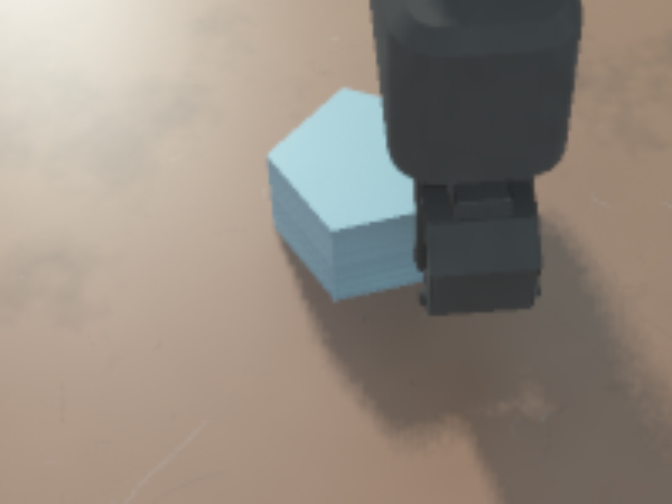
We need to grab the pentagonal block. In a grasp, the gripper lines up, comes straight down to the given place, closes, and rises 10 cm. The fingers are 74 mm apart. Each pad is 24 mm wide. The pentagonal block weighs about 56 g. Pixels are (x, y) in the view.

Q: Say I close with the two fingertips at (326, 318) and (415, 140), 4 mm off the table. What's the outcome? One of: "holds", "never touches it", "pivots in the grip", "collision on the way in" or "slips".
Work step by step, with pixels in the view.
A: Way in: clear.
The fingers overlap it by 26 mm from their tips.
Width at the pads: 52 mm
Once gripped, the pads press on it head-on.
Weight: about 56 g
Center of mass: (369, 194), 3 mm horizontally from the middle of where it's gripped
The pads can hold that.
Answer: holds
